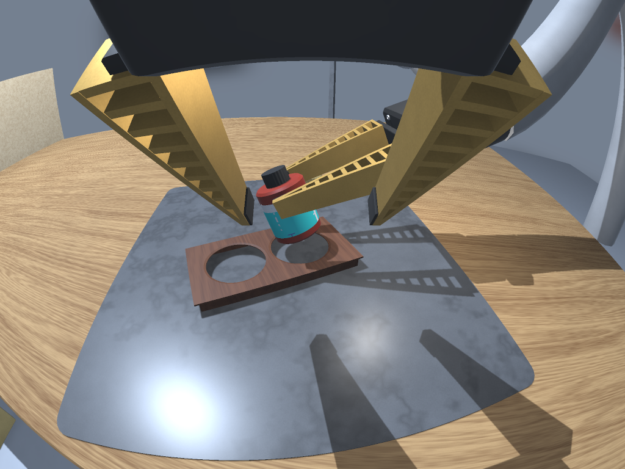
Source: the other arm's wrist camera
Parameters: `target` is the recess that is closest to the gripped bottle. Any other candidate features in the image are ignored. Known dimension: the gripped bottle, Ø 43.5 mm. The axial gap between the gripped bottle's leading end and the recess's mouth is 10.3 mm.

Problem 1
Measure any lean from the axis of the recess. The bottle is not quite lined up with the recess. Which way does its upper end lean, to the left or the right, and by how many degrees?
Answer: To the left, 20°
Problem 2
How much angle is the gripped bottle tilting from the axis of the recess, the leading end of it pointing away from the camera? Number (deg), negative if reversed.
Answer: -7
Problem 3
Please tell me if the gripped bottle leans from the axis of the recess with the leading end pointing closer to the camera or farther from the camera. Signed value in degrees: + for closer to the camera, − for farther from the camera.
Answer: 7
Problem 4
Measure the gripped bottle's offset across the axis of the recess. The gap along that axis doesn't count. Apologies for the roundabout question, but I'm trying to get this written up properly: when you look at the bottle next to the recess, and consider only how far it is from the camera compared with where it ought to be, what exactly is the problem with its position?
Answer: It's too far from the camera
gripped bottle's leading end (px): [299, 231]
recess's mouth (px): [299, 244]
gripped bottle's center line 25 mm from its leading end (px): [288, 208]
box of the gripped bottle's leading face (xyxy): [279, 220, 319, 244]
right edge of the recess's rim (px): [328, 244]
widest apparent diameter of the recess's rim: 58 px
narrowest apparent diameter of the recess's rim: 33 px
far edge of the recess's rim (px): [299, 229]
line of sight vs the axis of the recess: 55°
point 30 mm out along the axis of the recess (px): [299, 216]
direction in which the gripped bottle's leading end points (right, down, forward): [0.35, 0.84, 0.42]
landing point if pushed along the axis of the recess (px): [299, 241]
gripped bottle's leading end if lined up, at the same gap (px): [299, 235]
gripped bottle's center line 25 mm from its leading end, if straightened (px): [298, 207]
